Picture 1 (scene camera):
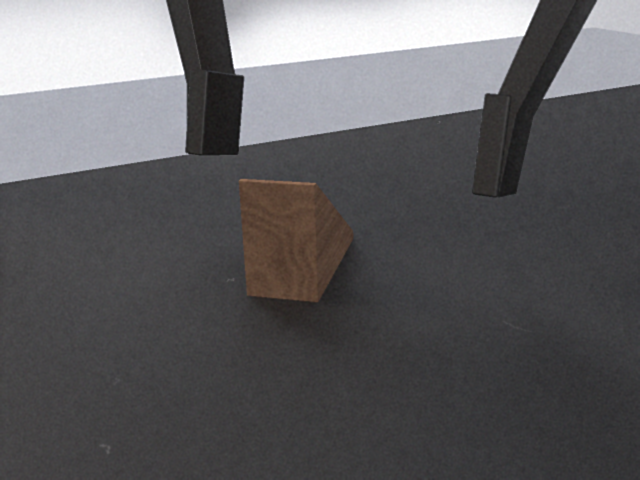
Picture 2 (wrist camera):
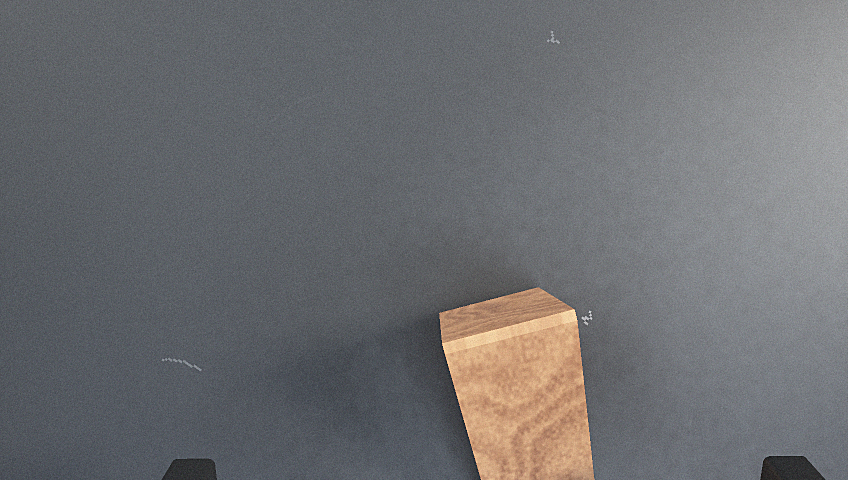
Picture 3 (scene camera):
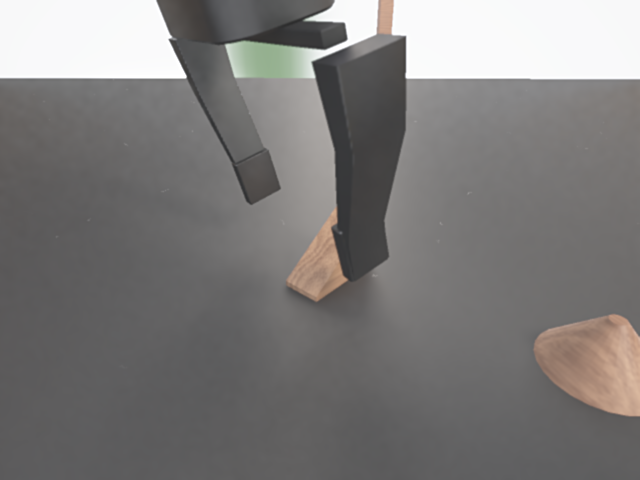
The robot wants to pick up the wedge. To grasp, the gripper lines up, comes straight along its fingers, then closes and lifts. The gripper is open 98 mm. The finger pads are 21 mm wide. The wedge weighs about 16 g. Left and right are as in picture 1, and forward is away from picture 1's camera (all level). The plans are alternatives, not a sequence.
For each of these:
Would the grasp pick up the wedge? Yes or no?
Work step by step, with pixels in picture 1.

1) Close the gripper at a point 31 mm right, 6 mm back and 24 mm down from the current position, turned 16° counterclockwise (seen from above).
Open fingertips: (293, 235) and (583, 252)
Their height above the table: 8 mm
Way in: a finger hits the wedge at (267, 203).
Answer: No

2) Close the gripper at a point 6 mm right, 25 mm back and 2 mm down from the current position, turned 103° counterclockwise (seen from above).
Open fingertips: (318, 271) and (393, 158)
Their height above the table: 29 mm
Way in: clear.
The fingers overlap it by 12 mm from their tips.
They only catch its edge, so the first finger pushes it aside.
Answer: No

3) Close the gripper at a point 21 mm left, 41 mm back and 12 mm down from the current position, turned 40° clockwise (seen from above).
Open fingertips: (229, 204) and (337, 332)
Their height above the table: 20 mm
Way in: clear.
The fingers overlap it by 22 mm from their tips.
They meet a corner or a slope.
That's too steep for friction to hold.
Answer: No

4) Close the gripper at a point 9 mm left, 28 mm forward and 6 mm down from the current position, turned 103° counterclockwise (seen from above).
Open fingertips: (270, 211) and (346, 131)
Their height above the table: 25 mm
Way in: a finger hits the wedge at (241, 180).
Answer: No
